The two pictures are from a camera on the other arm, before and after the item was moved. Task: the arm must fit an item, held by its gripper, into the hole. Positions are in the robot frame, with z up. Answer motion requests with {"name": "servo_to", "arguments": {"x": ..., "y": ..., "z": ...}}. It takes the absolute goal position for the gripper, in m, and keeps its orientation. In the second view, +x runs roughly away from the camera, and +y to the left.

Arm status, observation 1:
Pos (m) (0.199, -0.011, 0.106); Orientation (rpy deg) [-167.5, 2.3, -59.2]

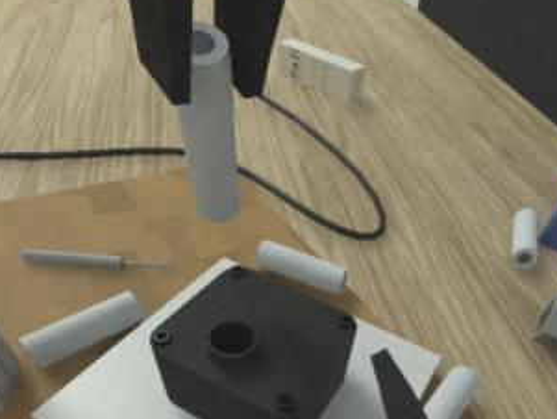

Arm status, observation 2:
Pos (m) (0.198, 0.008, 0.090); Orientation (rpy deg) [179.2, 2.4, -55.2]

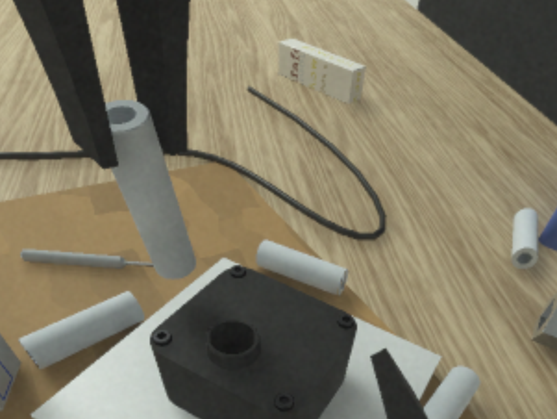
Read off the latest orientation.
[179.2, 2.4, -55.2]
